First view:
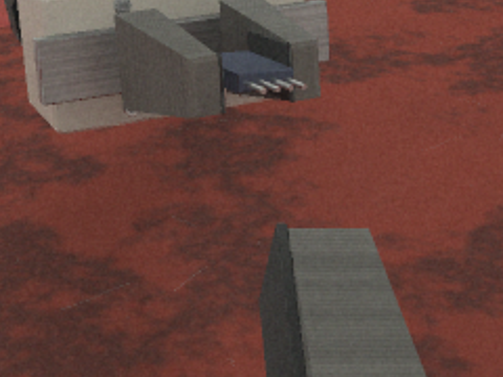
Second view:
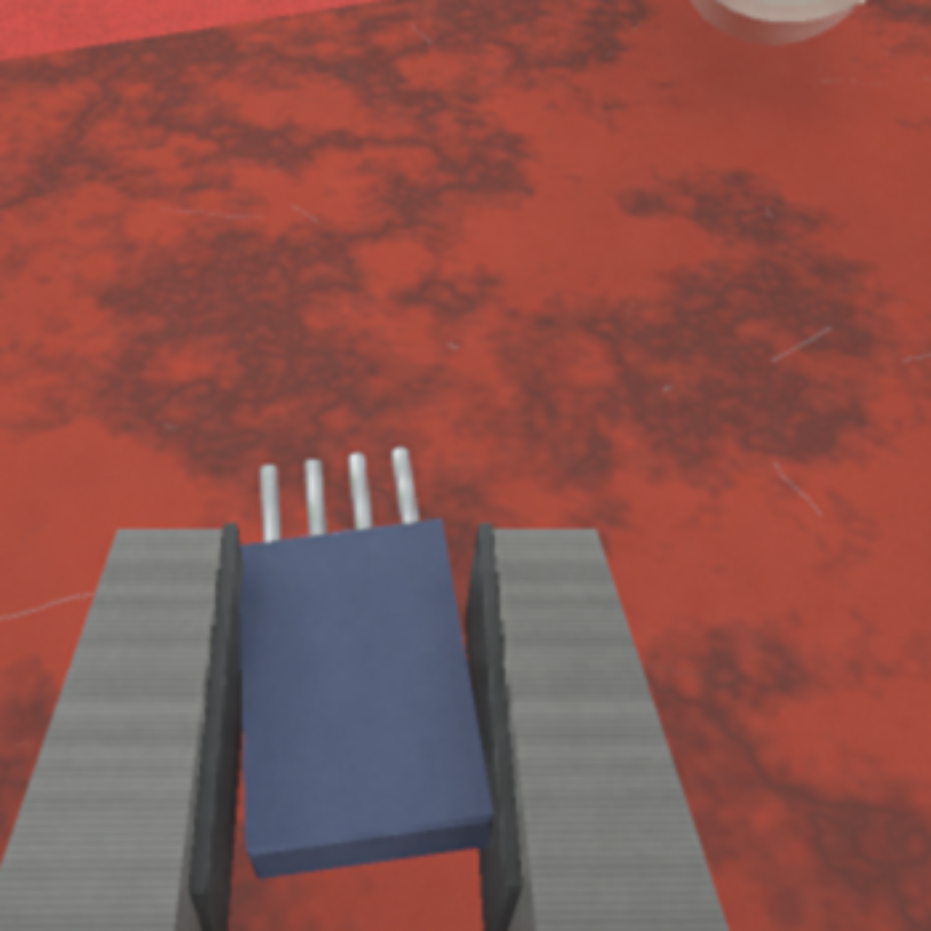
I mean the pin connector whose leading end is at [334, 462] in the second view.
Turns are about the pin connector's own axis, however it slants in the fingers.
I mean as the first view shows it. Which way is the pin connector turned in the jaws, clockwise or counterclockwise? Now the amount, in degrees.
5° clockwise

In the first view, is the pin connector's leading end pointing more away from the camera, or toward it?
Toward

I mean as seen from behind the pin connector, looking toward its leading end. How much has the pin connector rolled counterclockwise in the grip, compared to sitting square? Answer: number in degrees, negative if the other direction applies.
5
